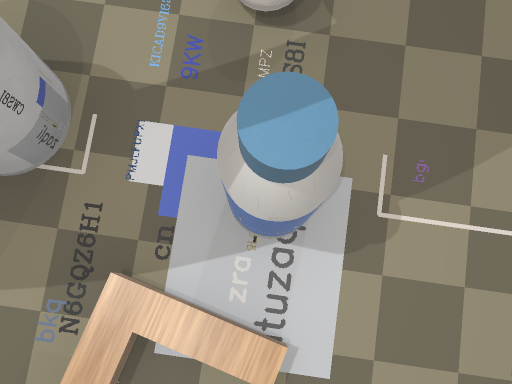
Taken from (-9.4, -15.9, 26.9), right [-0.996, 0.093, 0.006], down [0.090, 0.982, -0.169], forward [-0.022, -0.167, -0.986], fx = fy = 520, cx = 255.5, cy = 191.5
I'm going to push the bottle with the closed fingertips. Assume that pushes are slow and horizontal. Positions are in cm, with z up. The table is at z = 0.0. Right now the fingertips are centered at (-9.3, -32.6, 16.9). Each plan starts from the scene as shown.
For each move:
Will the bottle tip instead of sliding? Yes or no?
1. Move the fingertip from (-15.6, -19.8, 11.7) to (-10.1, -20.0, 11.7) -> Yes
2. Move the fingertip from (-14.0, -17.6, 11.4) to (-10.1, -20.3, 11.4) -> Yes
